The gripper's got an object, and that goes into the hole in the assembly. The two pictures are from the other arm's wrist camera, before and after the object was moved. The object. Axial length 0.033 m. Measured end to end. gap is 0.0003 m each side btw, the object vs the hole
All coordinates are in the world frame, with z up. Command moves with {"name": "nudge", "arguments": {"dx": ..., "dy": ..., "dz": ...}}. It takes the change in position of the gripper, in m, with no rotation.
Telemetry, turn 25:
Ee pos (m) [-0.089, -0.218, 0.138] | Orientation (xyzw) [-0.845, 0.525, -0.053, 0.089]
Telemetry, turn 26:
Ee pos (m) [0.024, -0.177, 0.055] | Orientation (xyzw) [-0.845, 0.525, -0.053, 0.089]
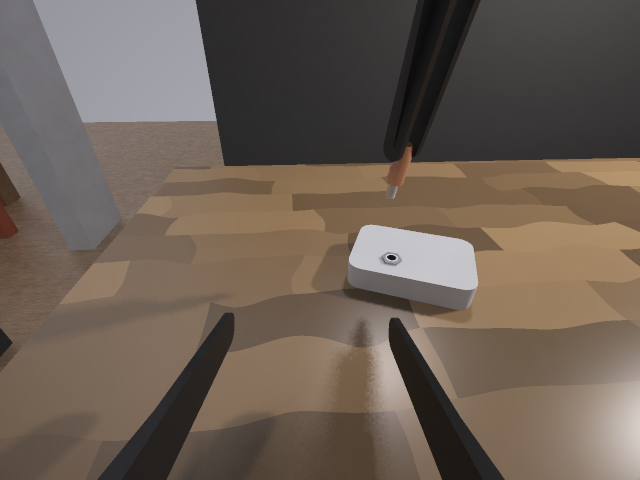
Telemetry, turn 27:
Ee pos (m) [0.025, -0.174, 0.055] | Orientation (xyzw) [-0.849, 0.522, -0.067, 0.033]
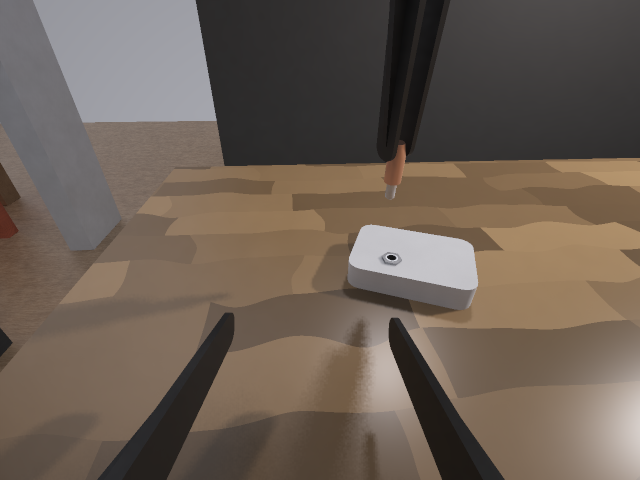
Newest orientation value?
[-0.849, 0.522, -0.067, 0.033]
